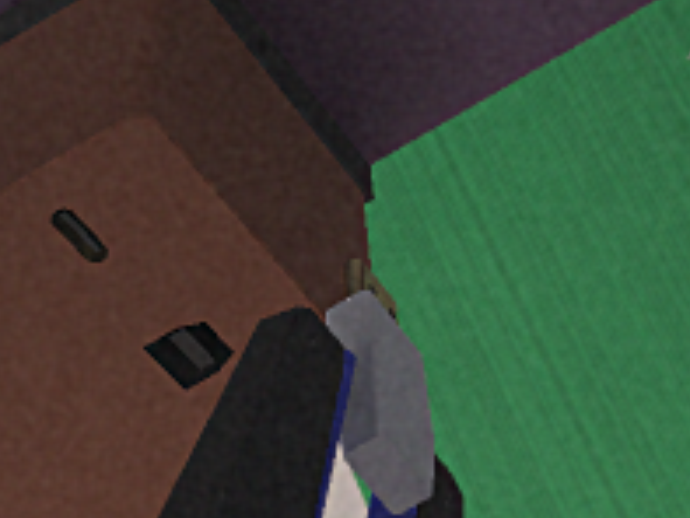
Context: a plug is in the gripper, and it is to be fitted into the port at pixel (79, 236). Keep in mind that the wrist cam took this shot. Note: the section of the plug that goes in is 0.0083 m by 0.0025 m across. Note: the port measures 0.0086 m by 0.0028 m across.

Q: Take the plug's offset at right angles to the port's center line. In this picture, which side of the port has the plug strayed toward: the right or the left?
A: It has strayed toward the right.
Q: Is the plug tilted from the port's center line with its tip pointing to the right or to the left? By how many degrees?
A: 0 deg
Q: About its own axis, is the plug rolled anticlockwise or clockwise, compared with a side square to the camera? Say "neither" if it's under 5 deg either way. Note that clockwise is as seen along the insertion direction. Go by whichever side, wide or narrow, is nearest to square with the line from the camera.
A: anticlockwise
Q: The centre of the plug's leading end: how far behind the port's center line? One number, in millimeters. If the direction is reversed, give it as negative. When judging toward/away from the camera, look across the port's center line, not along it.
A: -10.8
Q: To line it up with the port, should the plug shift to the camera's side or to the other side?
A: the other side
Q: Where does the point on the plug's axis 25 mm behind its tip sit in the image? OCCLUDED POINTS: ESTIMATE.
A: x=388, y=472
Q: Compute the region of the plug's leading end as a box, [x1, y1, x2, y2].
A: [341, 258, 396, 314]
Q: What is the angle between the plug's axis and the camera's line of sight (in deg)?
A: 39 deg
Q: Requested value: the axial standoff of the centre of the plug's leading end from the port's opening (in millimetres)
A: 23.7 mm
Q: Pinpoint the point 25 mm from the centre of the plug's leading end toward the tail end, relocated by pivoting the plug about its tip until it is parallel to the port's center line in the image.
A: x=388, y=473
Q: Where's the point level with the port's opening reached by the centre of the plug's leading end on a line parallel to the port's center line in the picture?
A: x=355, y=155
